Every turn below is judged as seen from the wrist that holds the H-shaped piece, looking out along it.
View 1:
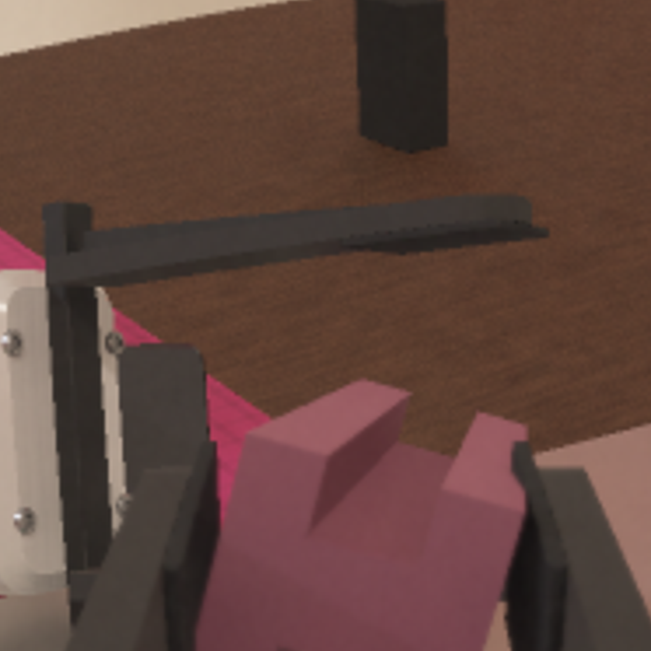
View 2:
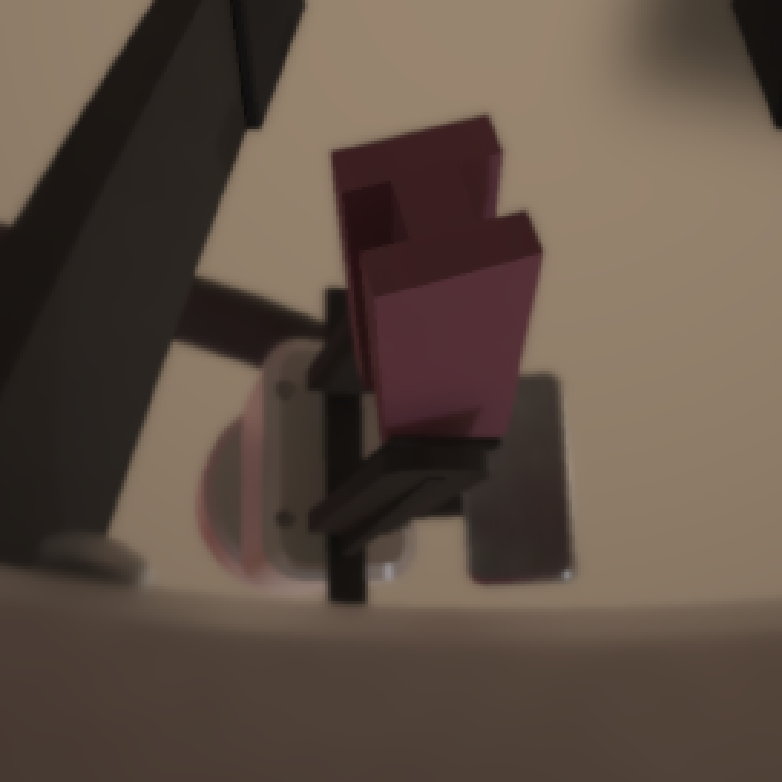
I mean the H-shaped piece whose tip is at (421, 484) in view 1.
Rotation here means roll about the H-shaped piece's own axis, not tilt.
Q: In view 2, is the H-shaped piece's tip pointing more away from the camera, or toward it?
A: Toward
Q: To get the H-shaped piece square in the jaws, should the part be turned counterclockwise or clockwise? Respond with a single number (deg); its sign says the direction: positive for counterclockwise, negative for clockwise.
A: 15
